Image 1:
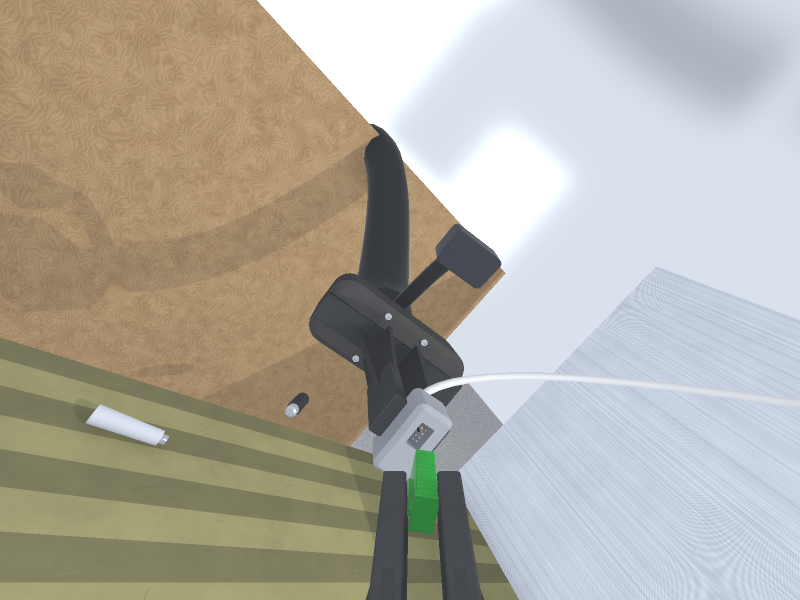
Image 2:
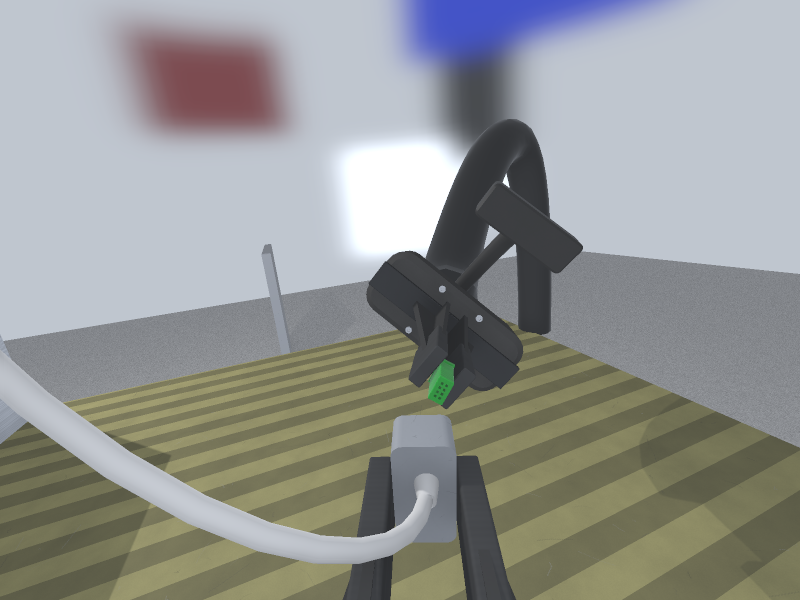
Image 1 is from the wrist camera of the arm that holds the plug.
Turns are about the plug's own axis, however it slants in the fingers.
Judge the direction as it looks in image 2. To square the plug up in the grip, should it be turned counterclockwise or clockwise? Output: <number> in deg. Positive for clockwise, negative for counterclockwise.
12
